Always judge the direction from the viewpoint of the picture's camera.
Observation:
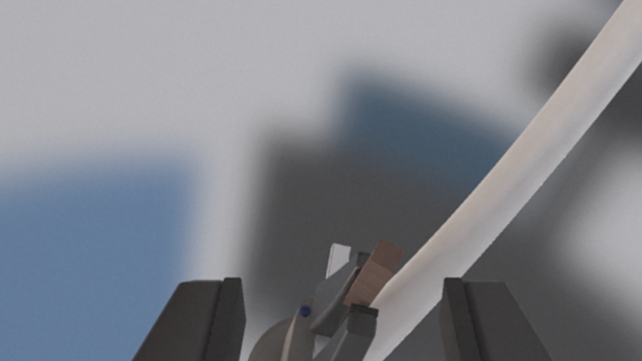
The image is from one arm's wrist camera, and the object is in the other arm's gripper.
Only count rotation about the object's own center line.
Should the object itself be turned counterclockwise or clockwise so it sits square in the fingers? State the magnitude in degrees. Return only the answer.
19° counterclockwise

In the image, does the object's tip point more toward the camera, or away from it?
toward
